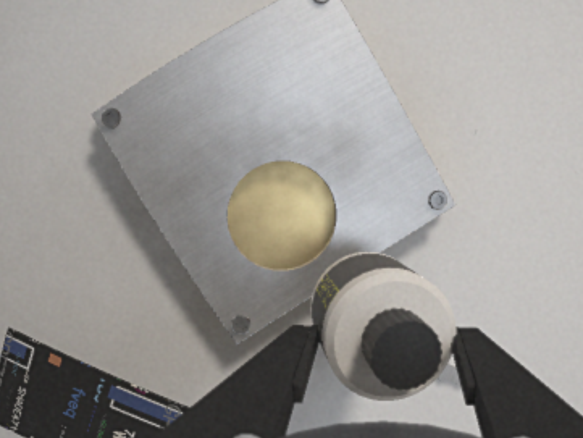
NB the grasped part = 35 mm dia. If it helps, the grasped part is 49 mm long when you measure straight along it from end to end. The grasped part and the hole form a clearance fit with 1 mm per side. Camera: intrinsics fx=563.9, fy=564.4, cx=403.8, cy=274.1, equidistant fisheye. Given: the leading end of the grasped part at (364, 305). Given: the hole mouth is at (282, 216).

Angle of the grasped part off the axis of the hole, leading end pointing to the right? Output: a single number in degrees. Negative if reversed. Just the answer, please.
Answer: 0

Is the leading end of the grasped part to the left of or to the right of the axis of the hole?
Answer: right

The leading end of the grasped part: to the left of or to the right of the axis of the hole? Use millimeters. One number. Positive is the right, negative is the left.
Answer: 23.9

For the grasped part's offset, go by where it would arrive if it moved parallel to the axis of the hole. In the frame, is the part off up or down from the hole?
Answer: down

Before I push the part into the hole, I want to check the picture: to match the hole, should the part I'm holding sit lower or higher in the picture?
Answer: higher
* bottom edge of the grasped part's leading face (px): (365, 351)
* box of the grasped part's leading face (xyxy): [316, 257, 411, 351]
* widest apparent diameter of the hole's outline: 111 px
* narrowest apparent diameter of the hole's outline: 108 px

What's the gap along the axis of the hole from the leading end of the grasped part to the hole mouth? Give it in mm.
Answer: Can't tell exactly from nearly end-on: probably 14 to 33 mm. A side view would help.
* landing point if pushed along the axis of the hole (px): (353, 292)
